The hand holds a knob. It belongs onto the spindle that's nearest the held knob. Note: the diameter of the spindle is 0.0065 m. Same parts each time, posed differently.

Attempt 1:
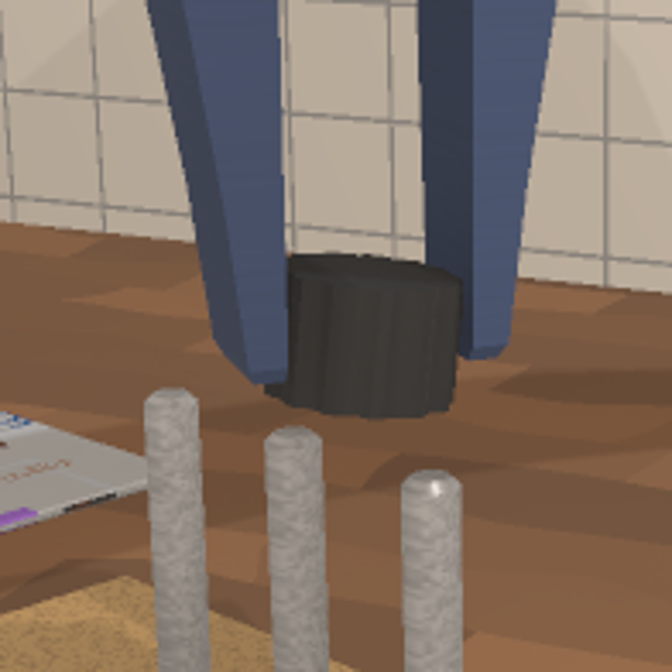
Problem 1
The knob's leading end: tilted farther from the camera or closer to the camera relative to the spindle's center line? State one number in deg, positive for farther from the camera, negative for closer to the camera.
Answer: -3

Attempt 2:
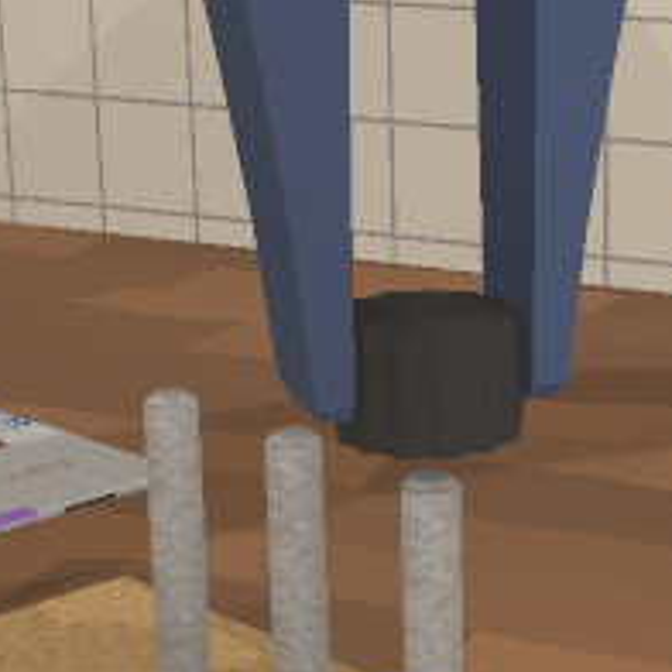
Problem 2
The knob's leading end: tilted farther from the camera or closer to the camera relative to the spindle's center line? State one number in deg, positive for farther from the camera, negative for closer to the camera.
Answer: 0
